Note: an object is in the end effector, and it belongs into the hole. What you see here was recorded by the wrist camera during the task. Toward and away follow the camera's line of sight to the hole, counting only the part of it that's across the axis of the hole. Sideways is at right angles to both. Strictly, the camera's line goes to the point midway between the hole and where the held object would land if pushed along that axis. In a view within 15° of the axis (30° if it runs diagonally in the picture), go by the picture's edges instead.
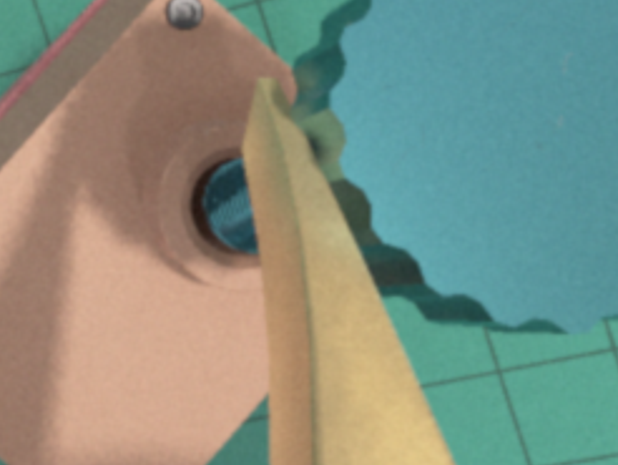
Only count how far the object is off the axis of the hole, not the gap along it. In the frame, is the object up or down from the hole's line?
It's up from the line in the frame.
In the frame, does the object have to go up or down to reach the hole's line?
It has to go down in the frame.
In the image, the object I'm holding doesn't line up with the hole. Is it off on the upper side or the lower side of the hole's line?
upper
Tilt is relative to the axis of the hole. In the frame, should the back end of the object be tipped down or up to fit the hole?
down
